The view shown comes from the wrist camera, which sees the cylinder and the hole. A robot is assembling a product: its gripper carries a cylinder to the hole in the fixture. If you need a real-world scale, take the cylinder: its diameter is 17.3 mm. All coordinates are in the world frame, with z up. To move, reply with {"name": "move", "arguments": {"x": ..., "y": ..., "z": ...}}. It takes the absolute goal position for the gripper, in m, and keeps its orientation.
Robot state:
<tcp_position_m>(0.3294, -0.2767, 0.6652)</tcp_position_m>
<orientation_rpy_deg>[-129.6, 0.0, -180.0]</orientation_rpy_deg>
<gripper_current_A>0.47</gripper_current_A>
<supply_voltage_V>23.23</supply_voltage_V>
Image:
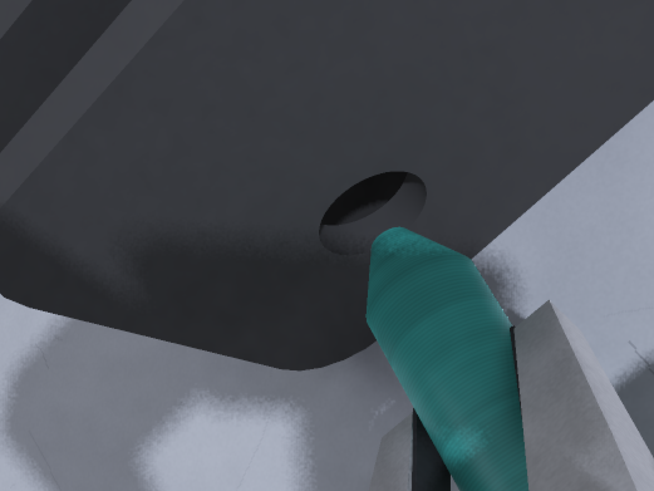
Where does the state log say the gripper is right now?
(0.3294, -0.2767, 0.6652)
